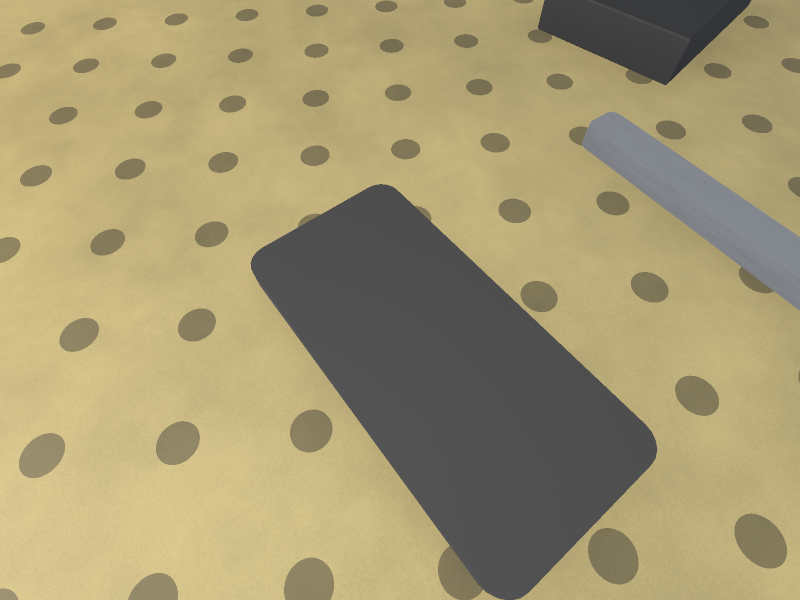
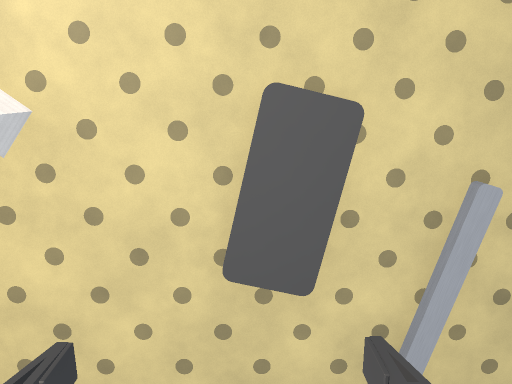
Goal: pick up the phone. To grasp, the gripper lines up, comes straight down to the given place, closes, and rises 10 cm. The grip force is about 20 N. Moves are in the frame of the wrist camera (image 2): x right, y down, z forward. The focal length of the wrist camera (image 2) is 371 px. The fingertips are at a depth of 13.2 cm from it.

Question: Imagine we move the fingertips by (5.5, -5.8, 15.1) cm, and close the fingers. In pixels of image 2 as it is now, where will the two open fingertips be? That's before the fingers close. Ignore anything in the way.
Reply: (245, 194) and (378, 192)

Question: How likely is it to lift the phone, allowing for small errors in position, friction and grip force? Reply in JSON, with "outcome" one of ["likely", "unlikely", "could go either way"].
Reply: {"outcome": "unlikely"}
